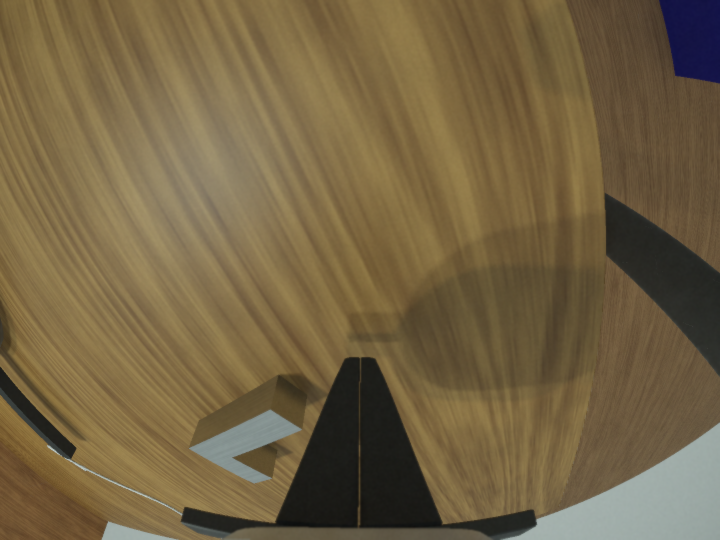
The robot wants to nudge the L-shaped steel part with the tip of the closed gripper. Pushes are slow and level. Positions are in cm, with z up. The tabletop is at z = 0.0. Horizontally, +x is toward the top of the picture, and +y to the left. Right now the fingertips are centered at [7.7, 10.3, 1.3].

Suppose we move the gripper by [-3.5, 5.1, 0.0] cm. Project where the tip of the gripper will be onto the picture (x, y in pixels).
[256, 405]

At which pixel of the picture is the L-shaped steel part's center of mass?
[243, 435]

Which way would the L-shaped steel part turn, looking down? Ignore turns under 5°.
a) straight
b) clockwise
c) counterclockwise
c

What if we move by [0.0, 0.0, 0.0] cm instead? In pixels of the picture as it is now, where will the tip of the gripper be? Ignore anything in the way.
[360, 360]

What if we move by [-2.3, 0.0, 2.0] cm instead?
[359, 431]

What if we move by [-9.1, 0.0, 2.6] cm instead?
[359, 501]
